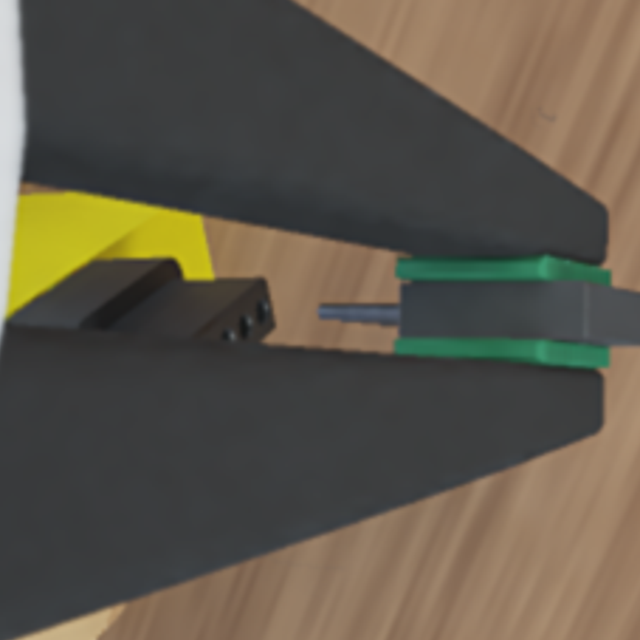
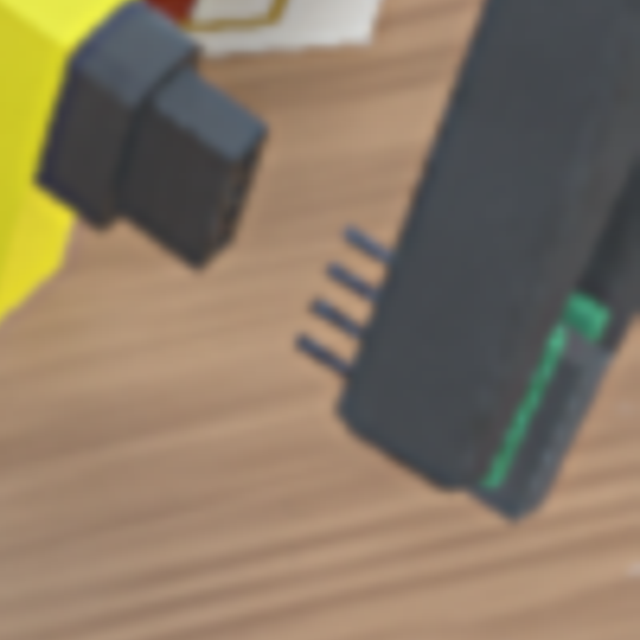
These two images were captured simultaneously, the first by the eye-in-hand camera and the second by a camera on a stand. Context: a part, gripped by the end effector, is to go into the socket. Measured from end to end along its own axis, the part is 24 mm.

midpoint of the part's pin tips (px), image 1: [352, 315]
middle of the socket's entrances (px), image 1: [237, 334]
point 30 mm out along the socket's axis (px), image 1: [585, 323]
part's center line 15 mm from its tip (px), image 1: [519, 315]
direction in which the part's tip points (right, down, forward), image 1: [-0.97, -0.01, 0.24]
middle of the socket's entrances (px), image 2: [235, 202]
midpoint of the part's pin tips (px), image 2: [322, 286]
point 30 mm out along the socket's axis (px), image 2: [535, 419]
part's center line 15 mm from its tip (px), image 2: [474, 383]
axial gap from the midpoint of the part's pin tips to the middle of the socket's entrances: 9 mm
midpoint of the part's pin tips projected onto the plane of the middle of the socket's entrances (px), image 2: [232, 220]
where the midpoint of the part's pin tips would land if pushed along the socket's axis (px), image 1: [249, 318]

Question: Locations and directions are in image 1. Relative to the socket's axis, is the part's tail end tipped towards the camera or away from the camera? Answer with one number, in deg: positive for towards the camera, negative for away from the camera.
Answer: +5.0

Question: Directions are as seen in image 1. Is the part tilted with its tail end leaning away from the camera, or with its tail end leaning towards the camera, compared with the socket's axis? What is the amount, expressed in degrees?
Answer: 5.0 deg towards

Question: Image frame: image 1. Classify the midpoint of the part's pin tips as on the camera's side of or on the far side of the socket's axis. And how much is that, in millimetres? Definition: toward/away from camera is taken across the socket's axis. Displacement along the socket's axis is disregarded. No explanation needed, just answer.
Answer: 2 mm to the far side

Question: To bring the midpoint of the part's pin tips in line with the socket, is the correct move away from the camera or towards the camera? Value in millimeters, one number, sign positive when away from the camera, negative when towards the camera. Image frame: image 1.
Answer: -2

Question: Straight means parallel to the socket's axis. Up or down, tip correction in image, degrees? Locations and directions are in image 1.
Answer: Down 1.7°

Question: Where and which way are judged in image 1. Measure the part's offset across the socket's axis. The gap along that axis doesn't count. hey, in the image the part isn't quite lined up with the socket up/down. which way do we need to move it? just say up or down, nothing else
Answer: down

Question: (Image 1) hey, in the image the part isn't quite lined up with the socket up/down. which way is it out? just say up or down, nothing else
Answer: up

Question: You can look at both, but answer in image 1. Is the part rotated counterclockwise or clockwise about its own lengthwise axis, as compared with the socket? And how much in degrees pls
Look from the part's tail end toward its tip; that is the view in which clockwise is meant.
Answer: 23.6 deg clockwise

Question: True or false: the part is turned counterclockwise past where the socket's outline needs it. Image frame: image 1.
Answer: False

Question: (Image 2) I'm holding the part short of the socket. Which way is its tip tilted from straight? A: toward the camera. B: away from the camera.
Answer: B

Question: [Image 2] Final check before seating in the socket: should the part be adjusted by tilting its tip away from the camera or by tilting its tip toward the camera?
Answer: It should be adjusted by tilting its tip 4.2° toward the camera.
